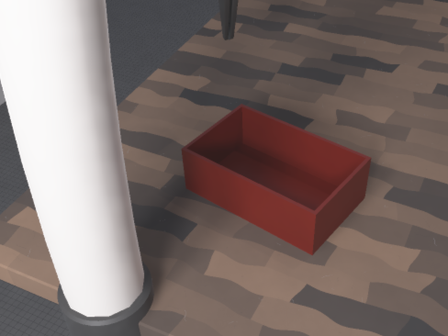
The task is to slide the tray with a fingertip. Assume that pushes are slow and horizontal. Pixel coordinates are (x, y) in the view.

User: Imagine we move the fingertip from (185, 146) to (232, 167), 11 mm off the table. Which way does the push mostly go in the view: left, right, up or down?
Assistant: right

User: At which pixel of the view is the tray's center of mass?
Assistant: (273, 179)

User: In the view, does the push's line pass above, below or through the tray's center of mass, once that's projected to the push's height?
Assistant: Through it

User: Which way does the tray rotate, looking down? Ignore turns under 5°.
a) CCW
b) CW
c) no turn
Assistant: c
